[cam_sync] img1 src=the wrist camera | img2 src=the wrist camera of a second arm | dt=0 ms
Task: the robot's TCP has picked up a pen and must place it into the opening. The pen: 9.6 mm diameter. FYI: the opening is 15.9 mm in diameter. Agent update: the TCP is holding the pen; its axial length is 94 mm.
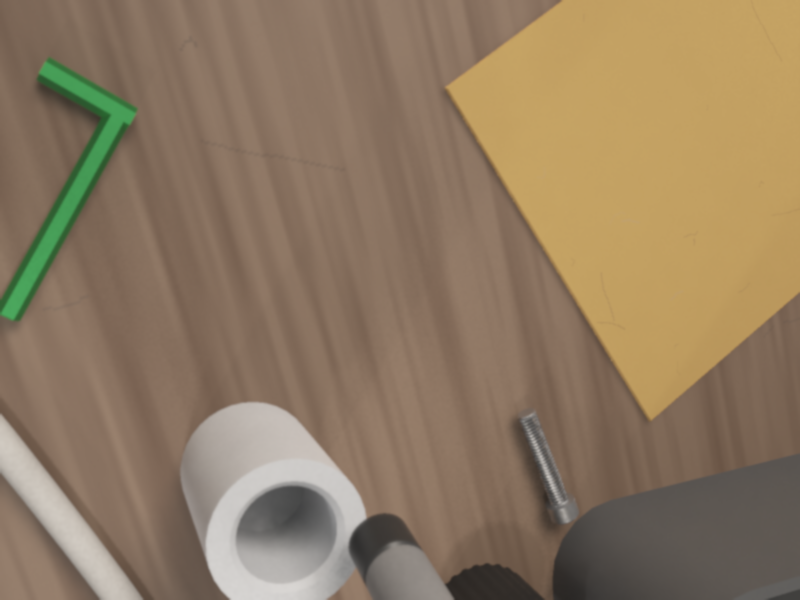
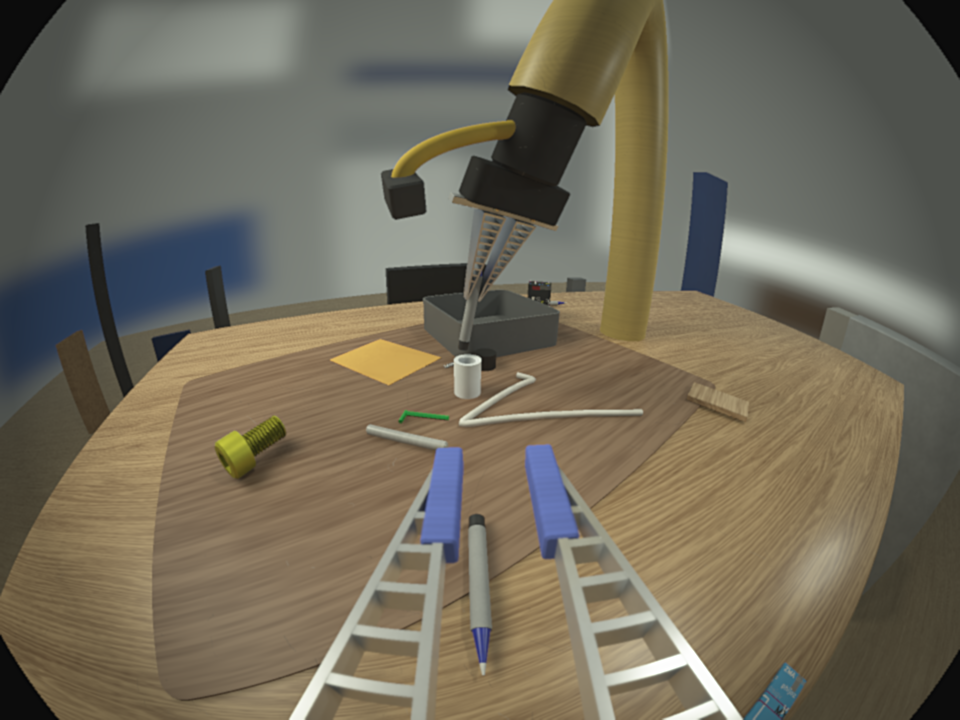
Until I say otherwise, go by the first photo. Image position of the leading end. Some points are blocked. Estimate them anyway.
(376, 536)
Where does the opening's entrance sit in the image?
(288, 537)
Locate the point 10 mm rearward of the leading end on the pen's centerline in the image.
(399, 576)
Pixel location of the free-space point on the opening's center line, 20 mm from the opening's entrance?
(321, 595)
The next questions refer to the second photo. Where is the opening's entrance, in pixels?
(467, 359)
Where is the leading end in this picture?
(462, 349)
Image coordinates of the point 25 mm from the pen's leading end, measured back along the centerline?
(467, 324)
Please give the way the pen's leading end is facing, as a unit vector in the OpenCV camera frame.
[-0.20, 0.93, 0.31]
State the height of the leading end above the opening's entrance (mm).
5.6
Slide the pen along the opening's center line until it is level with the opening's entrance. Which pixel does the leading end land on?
(462, 355)
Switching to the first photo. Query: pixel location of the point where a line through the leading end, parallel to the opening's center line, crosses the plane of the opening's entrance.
(365, 523)
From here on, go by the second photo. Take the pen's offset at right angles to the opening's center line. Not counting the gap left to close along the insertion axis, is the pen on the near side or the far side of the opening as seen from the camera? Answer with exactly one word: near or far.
far
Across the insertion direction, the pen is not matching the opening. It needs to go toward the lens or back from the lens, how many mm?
Toward the lens, 11.4 mm.
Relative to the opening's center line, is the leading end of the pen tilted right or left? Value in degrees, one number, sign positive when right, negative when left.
-10
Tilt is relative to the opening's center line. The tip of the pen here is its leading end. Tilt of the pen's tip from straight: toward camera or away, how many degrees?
Toward, 5°
